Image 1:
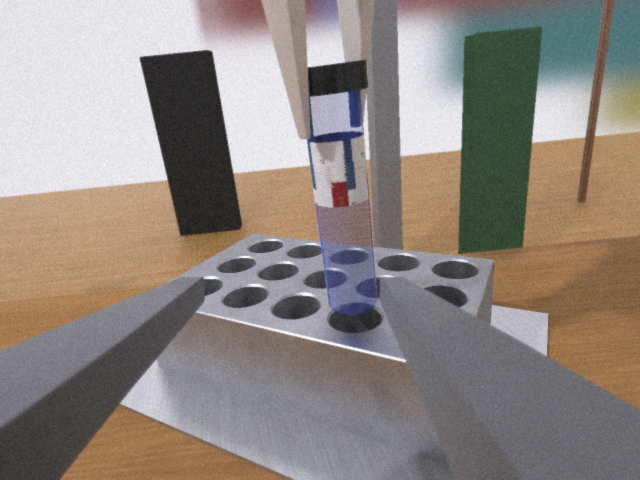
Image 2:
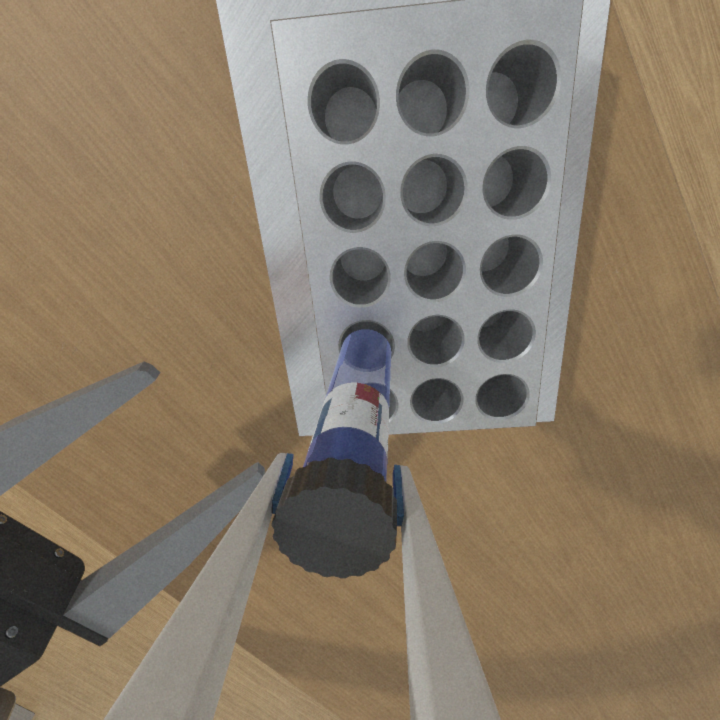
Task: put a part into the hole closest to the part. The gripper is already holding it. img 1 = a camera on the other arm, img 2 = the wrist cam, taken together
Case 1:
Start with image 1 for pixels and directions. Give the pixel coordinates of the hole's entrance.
(355, 316)

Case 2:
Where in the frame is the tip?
(353, 302)

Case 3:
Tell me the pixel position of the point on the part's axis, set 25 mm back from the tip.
(348, 262)

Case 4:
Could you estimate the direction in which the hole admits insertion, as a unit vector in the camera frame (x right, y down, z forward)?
[0.09, 0.93, 0.35]

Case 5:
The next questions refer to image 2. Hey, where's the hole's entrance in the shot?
(366, 346)

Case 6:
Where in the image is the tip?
(366, 352)

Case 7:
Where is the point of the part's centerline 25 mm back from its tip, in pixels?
(362, 372)

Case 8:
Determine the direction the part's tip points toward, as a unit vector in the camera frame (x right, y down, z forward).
[0.06, -0.42, 0.90]

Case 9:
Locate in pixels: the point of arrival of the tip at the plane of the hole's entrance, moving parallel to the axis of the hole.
(366, 345)

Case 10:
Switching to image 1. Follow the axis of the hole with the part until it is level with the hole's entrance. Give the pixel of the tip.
(354, 316)

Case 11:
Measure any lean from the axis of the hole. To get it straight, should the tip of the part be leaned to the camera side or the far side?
Lean it 2° to the camera side.

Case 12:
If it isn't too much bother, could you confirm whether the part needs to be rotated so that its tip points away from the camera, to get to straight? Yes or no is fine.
No

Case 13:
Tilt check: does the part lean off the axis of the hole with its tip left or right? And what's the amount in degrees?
2° right

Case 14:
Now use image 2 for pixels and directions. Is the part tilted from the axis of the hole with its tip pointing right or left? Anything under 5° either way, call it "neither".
neither

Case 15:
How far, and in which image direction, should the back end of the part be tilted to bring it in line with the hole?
3° to the right
